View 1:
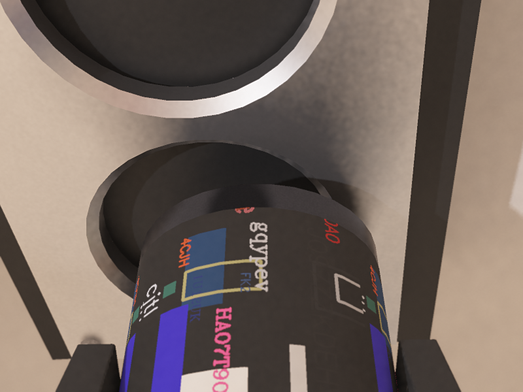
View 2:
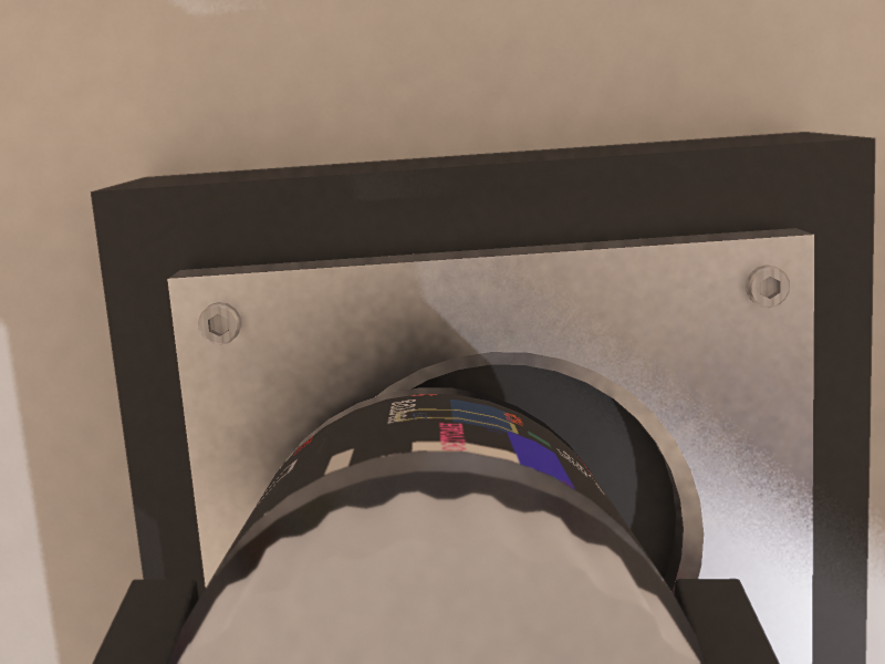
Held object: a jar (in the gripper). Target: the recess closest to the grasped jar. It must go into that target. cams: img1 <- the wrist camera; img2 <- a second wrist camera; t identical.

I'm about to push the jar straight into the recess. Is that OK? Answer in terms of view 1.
No. Tilt the jar's rear end 7 deg nearer to the camera, pivoting on its leading end. Shift the jar 8.3 mm to the left and 1.1 mm further from the camera. Then slide it straight in.
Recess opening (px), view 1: (215,242)
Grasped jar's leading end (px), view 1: (259,255)
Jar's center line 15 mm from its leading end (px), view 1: (258,325)
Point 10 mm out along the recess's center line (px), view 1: (212,282)
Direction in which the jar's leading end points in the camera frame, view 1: [0.00, -0.74, 0.67]
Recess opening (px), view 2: (503,547)
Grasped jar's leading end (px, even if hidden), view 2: (433,565)
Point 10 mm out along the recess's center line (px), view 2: (508,583)
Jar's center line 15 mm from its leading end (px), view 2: (434,610)
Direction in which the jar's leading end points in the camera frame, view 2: [-0.01, -0.09, 1.00]
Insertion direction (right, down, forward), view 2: [-0.01, -0.21, 0.98]
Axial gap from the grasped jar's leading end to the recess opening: 3.9 mm
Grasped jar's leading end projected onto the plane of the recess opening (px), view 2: (433,551)
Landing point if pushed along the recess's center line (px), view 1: (258,240)
